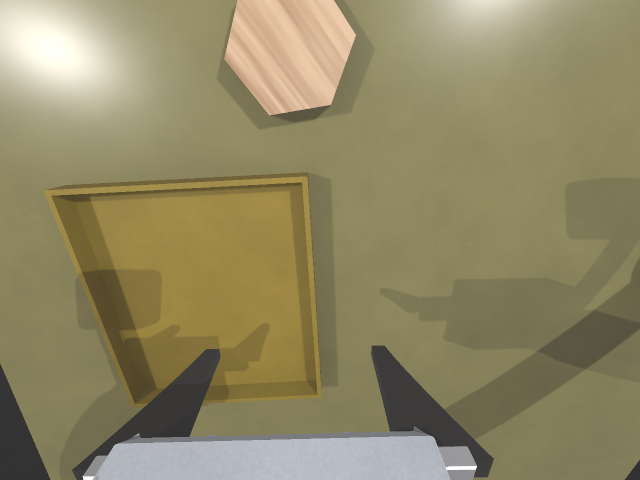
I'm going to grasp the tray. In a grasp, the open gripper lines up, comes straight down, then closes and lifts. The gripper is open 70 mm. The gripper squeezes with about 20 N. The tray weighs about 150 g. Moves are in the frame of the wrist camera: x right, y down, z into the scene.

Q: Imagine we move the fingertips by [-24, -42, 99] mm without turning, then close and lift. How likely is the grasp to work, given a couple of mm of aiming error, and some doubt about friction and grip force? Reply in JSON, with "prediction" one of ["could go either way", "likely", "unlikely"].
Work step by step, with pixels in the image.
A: Open fingertips: [232, 252] and [319, 251]
Their height above the table: 9 mm
Way in: clear.
The fingers overlap it by 11 mm from their tips.
Width at the pads: 4 mm
Once gripped, the pads press on it about 5° from head-on.
Weight: about 150 g
Center of mass: [211, 300], 100 mm horizontally from the middle of where it's gripped
The pads can hold that.
Answer: {"prediction": "likely"}
